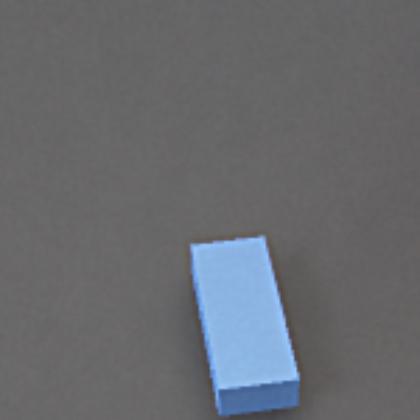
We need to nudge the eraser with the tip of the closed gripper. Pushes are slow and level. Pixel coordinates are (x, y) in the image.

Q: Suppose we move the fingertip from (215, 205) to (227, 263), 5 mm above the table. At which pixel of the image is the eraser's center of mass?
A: (242, 323)

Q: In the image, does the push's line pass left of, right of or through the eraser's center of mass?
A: Through it

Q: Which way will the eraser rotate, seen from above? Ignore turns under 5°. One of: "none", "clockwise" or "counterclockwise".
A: none
